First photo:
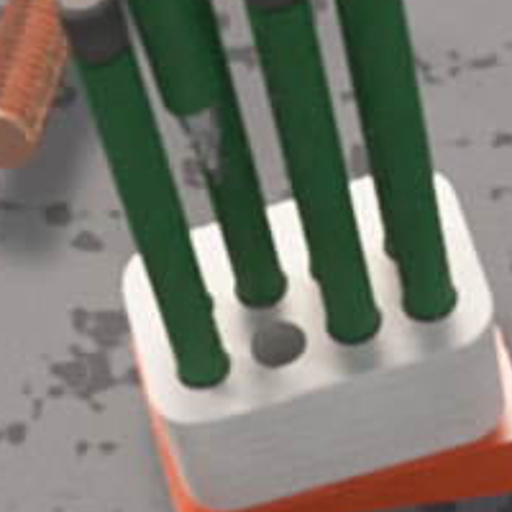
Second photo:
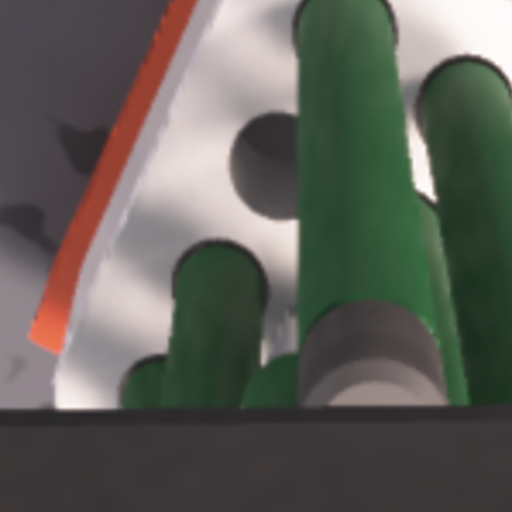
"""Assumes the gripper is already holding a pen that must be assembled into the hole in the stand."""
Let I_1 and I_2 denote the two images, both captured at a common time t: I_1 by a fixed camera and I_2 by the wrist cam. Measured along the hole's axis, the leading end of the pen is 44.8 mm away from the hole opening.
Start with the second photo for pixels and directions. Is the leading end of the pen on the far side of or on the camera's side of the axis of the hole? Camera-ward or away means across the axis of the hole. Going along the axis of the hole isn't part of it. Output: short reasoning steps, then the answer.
The second photo: leading end at [291, 311], hole at [279, 167]
The first photo: leading end at [219, 184], hole at [278, 344]
Let g be the gap along the axis, d the offset away from the second photo's camera, and s the offset to the right in the second photo
s ≈ 1.3 mm
In the second photo it looks 10.8 mm out along the axis: 0.28 g + 0.96 d - 0.01 s = 10.8
In the first photo it looks 27.9 mm out along the axis: 0.62 g + 0.36 d + 0.7 s = 27.9
Solving: g = 44.5 mm, d = -1.7 mm
Answer: camera's side

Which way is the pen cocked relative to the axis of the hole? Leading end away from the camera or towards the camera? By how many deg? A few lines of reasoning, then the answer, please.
If it were straight, the pen would be seen about 20° from end-on
It's seen about 20° from end-on
Its rear end leans 20 - 20 = 0°
Answer: 0 degrees

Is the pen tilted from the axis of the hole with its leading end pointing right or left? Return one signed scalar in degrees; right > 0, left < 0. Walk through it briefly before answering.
Leading end at [291, 311]
10 mm back along its center line: [296, 356]
If it were straight, that would be at [291, 357]
The difference has a component of 5.2 px right
At about 12.48 px/mm, that's 5.2 / 12.48 = 0.4 mm
Its rear end leans asin(0.4 / 10) = 2° that way, so its leading end points left
Answer: -2
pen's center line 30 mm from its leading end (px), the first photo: [177, 55]
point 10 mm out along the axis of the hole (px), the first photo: [269, 310]
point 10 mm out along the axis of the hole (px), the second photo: [279, 199]
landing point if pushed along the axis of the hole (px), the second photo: [292, 149]
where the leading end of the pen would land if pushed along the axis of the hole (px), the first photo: [266, 346]
